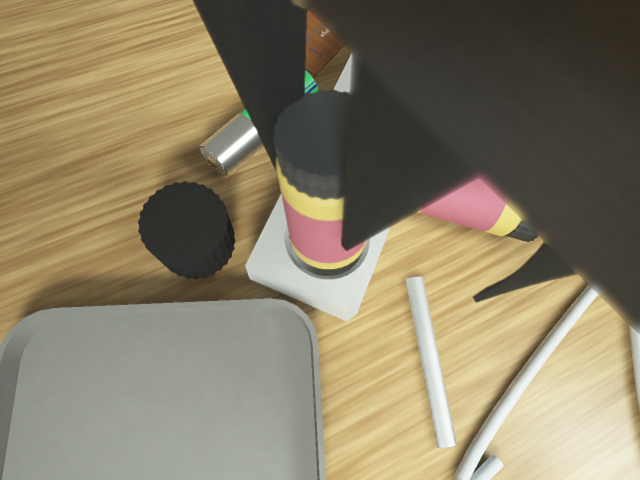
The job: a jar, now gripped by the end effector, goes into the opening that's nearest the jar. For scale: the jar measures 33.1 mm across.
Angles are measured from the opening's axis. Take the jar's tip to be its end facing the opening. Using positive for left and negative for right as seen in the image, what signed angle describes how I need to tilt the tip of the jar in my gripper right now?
8°
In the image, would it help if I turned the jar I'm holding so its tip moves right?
No
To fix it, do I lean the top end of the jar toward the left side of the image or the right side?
Right side
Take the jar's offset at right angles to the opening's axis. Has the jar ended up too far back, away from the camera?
No
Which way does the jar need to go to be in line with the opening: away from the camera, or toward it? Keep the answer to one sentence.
It needs to go away from the camera.
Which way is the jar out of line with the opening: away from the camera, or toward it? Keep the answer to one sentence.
It is out of line toward the camera.
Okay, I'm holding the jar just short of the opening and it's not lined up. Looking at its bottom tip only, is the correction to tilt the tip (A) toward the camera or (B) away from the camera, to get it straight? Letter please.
B
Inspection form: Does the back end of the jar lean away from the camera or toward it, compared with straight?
The back end leans 6° away from the camera.
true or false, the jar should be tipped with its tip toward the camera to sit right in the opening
false
